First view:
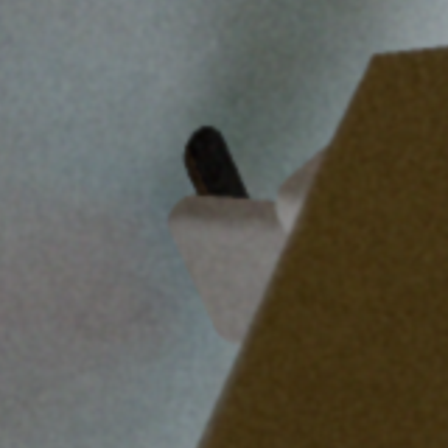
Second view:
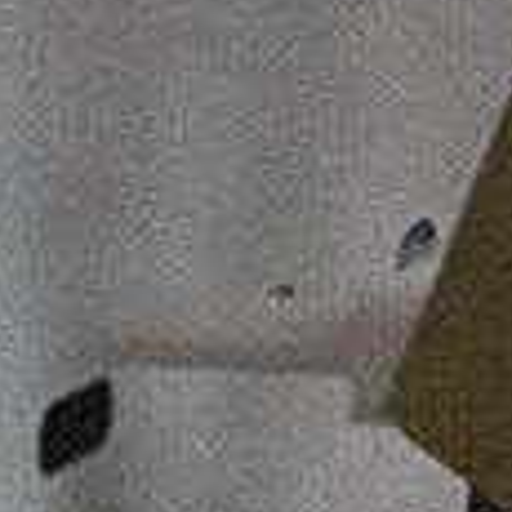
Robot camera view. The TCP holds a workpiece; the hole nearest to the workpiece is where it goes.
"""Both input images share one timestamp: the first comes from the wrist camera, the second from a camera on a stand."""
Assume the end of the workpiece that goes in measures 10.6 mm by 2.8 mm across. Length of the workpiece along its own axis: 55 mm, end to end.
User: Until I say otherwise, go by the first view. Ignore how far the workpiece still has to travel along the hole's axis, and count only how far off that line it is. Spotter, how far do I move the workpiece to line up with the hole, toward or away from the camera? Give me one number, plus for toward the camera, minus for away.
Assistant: -3.8 mm

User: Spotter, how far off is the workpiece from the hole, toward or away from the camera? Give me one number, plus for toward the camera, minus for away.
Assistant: +3.8 mm

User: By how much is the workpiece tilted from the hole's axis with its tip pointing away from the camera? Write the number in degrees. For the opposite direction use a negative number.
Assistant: 4

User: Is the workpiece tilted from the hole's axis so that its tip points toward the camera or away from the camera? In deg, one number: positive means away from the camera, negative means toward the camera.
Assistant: 4

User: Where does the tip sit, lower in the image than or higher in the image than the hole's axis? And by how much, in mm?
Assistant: 4.2 mm lower

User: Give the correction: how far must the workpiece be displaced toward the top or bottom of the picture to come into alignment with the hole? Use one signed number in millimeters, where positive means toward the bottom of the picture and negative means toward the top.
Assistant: -4.2 mm

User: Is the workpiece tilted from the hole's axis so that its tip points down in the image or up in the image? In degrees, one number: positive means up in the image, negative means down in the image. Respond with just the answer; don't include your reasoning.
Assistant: 0

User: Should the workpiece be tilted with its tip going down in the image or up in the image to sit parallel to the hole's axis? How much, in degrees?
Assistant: 0°
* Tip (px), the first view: (208, 269)
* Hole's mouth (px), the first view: (227, 204)
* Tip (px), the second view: (131, 327)
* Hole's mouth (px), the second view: (76, 426)
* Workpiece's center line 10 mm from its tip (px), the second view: (323, 336)
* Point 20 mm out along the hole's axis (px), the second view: (454, 477)
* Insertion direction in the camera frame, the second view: [-0.91, -0.07, 0.41]
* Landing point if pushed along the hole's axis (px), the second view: (77, 320)
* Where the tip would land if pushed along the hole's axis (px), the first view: (175, 266)
